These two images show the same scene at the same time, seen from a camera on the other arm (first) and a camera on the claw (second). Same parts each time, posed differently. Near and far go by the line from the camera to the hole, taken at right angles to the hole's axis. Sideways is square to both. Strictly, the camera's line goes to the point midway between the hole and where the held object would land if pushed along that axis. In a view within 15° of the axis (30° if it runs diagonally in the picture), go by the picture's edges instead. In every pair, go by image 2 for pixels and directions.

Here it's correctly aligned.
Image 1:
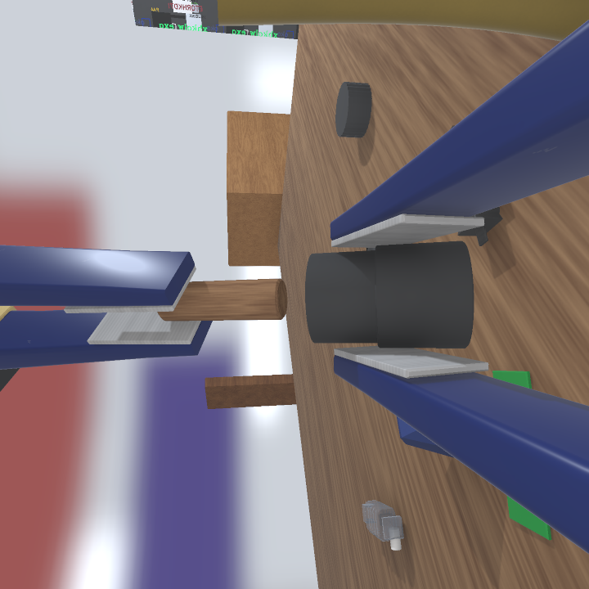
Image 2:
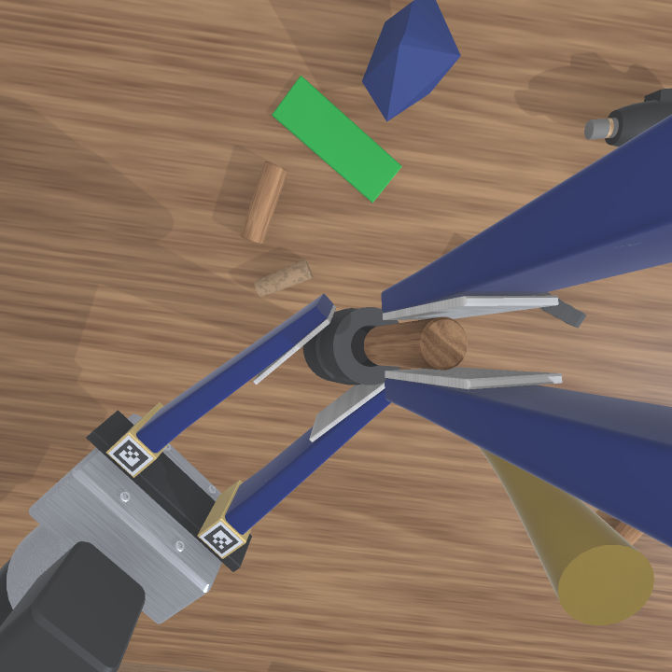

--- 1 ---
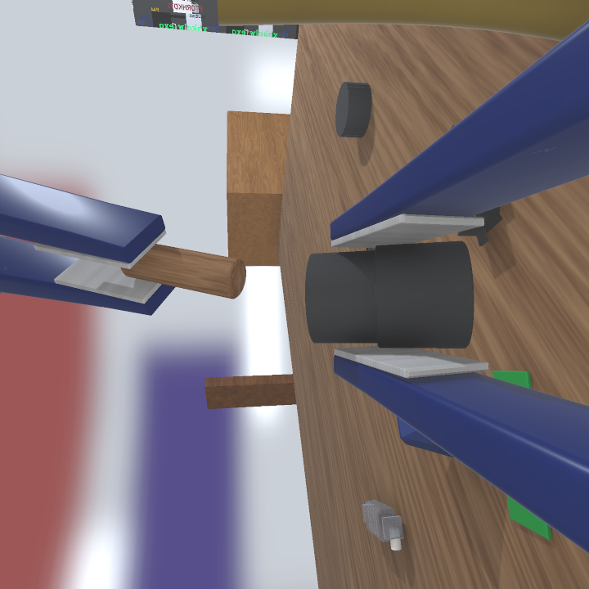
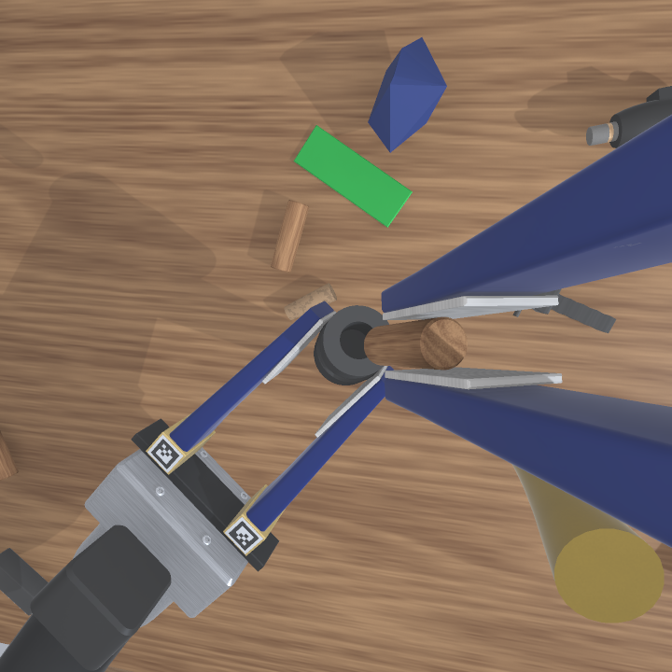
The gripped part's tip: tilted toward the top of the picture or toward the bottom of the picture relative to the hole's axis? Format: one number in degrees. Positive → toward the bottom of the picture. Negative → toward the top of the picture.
-7
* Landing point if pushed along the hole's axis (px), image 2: [369, 354]
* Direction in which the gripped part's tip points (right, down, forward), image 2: [-0.28, 0.03, 0.96]

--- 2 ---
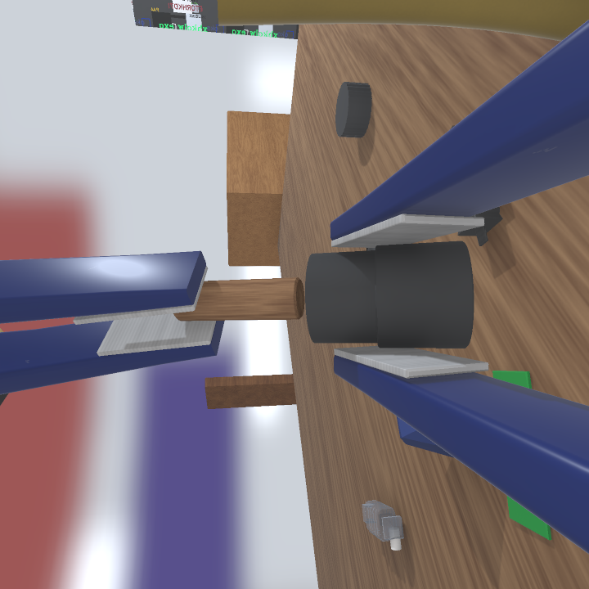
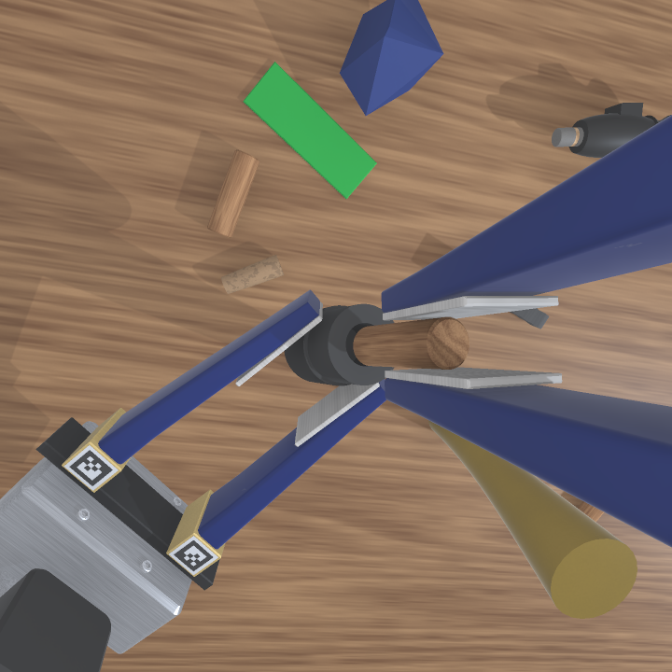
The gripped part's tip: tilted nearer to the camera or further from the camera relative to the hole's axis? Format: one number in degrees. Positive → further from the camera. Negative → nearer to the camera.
0
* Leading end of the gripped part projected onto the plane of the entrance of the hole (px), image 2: [364, 346]
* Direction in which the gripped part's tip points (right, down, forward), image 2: [-0.41, 0.04, 0.91]

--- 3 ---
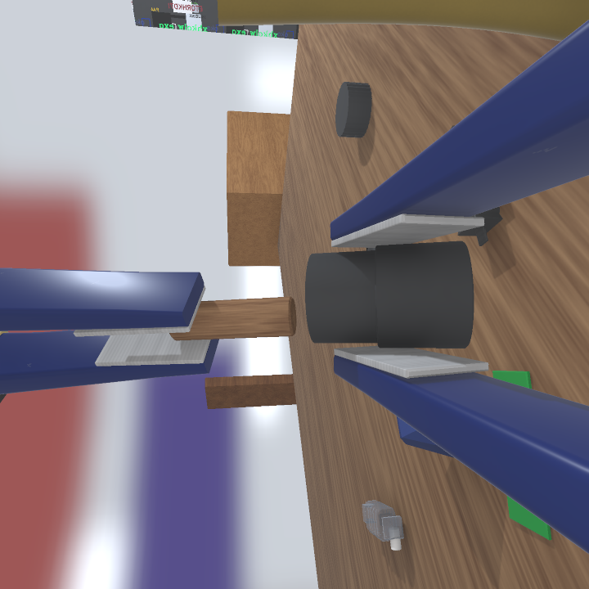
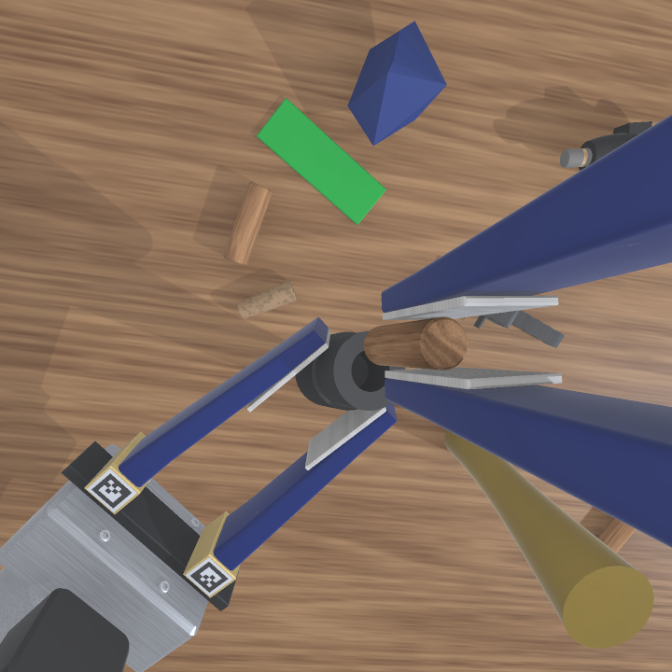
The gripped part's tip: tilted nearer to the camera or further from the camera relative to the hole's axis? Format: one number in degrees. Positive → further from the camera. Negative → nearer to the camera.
5
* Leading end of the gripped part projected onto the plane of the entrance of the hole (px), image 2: [371, 346]
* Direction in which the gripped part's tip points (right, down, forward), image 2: [-0.28, 0.03, 0.96]

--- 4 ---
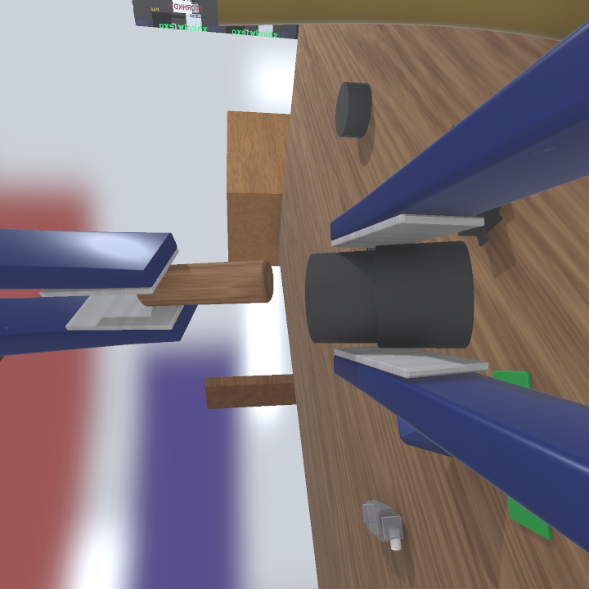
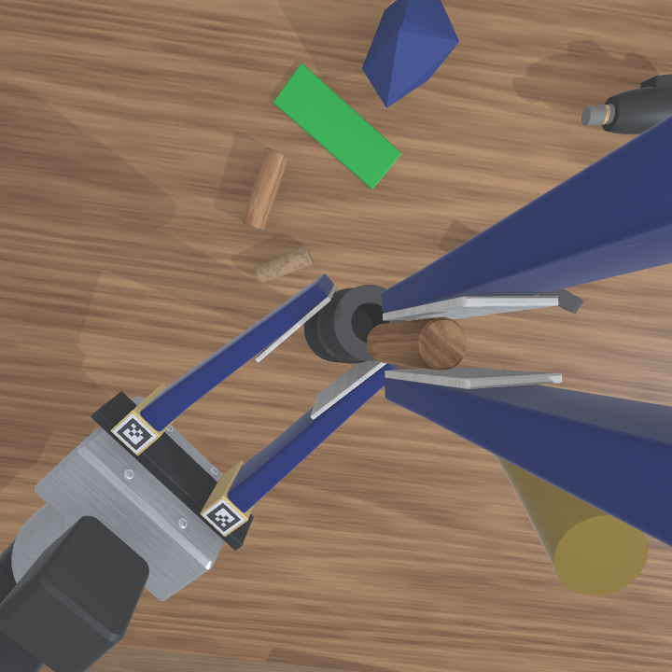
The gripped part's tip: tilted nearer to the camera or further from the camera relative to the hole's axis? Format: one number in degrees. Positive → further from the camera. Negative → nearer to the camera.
2
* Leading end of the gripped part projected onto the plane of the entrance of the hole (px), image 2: [370, 343]
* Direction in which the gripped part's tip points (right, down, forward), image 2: [-0.25, 0.01, 0.97]

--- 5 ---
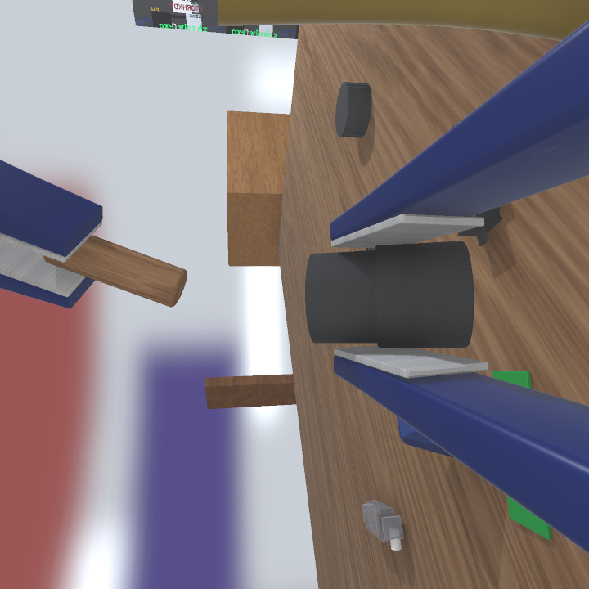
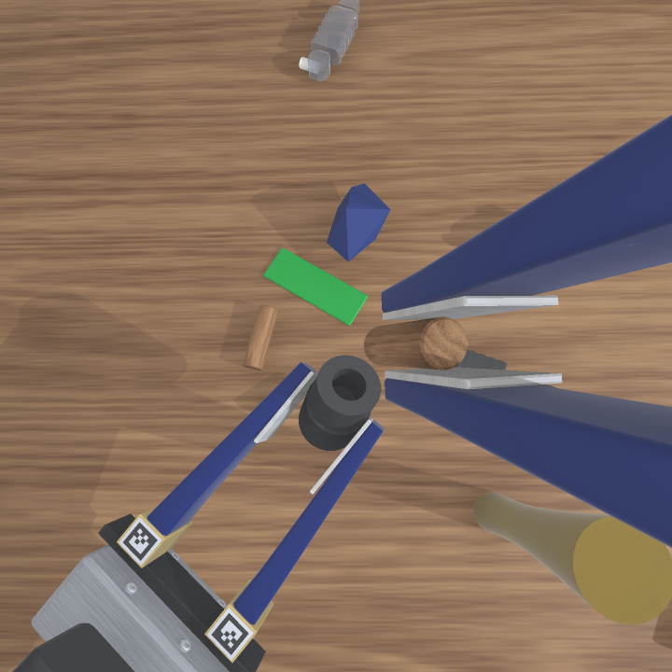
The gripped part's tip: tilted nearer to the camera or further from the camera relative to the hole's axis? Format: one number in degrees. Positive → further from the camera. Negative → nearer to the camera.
23
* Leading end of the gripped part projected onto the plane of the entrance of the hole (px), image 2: [350, 397]
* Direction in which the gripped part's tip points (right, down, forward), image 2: [-0.28, 0.03, 0.96]
